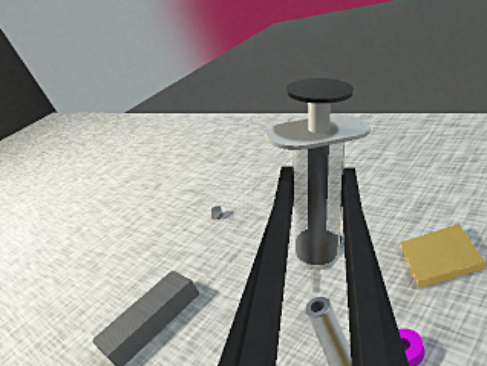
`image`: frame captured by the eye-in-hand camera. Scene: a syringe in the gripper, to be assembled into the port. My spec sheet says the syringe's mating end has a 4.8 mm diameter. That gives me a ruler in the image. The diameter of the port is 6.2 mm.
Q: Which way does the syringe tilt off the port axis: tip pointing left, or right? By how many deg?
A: 19 deg left

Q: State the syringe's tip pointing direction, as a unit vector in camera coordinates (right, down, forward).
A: [-0.01, 0.86, 0.51]

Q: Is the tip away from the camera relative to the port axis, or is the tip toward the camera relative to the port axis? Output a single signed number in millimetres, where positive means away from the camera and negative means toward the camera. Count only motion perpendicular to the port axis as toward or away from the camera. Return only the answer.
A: 9

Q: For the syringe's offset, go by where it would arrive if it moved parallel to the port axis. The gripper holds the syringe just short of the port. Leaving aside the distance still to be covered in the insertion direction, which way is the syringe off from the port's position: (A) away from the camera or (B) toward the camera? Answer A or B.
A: A

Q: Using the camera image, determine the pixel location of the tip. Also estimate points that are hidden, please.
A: (315, 289)

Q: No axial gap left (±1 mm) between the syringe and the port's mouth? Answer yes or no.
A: Yes

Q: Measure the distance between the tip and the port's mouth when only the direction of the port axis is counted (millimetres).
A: 1

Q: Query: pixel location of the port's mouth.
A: (317, 306)

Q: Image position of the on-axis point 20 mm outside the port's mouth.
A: (302, 273)

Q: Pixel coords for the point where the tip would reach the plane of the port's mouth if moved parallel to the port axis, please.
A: (316, 290)

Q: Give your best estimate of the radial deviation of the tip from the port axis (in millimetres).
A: 9
